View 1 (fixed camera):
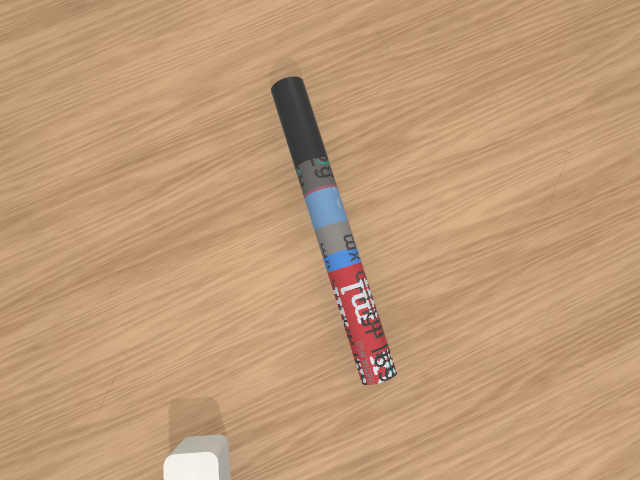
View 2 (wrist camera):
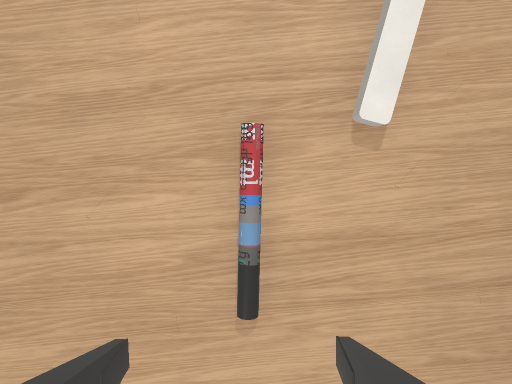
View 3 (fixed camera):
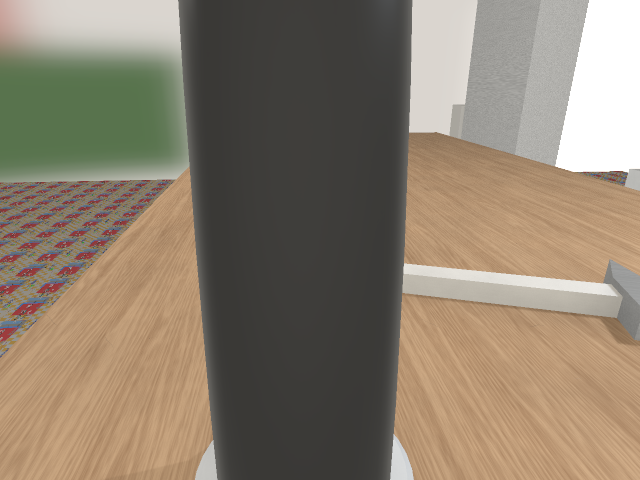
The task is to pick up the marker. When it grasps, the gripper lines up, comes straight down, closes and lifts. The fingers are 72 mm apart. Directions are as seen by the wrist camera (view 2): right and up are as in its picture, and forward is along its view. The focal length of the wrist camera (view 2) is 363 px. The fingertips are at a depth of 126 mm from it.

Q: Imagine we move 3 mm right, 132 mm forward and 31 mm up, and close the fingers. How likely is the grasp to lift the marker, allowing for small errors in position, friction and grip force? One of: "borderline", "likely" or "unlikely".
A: borderline

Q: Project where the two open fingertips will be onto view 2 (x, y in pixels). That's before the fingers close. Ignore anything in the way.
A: (197, 226) and (298, 225)

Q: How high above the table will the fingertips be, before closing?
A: 13 mm
